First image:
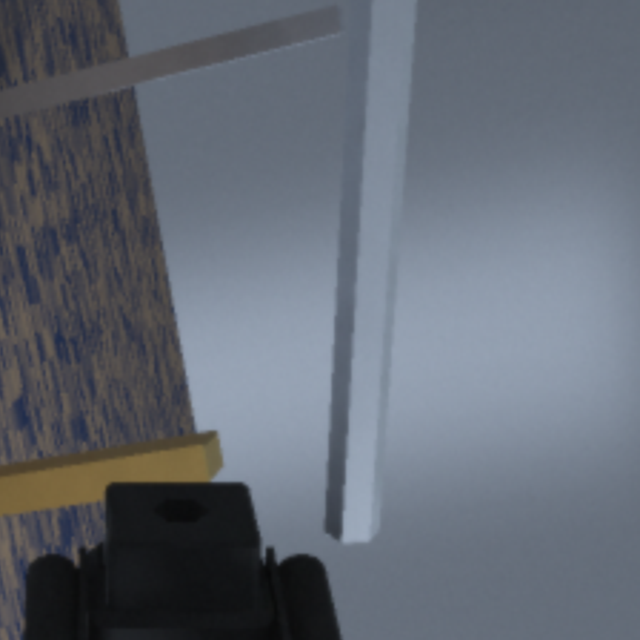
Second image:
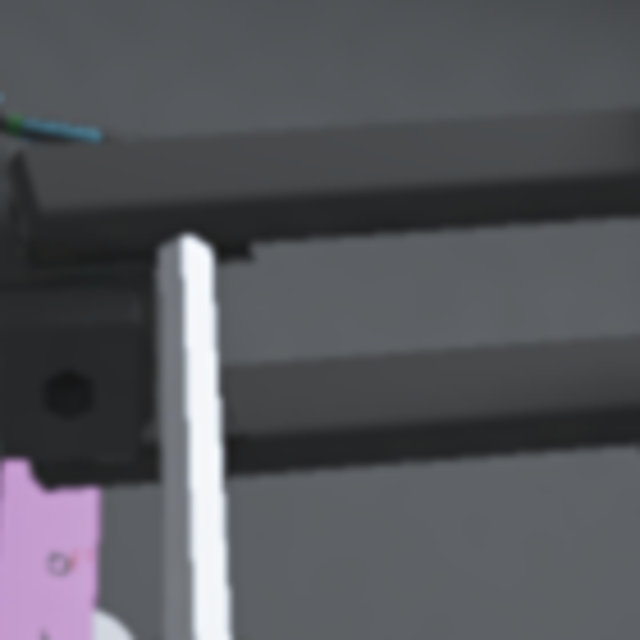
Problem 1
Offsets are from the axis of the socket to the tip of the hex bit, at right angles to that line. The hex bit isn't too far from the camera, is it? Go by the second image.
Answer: No, it isn't.
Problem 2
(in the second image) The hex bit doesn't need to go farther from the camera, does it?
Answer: Yes, it does.
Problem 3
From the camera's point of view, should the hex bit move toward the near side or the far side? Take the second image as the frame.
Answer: Toward the far side.
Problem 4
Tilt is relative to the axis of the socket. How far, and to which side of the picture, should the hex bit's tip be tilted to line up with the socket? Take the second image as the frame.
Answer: 2.6° to the left
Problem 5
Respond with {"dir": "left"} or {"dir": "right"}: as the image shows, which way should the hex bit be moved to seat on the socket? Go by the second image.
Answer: {"dir": "left"}
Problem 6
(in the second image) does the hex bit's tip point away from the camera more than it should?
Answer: no
